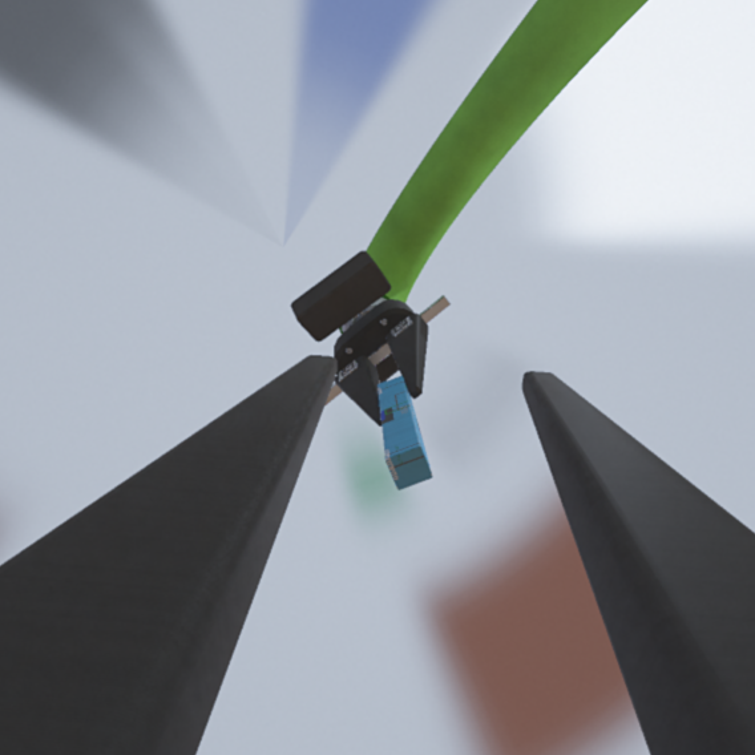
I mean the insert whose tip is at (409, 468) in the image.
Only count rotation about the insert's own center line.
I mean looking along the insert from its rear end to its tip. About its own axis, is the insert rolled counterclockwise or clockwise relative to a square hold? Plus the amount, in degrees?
18° counterclockwise
